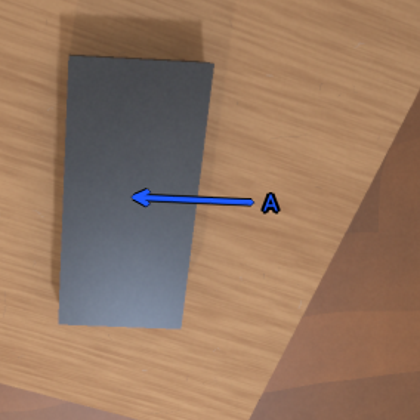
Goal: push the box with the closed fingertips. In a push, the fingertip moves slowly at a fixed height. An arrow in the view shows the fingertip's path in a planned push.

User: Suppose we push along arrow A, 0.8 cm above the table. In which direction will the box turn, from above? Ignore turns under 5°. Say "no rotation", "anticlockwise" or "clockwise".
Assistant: no rotation

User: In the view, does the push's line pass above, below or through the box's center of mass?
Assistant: Through it

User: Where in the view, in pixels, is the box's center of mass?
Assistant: (127, 198)

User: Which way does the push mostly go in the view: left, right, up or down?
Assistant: left

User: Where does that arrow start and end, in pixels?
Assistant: From (250, 202) to (135, 197)
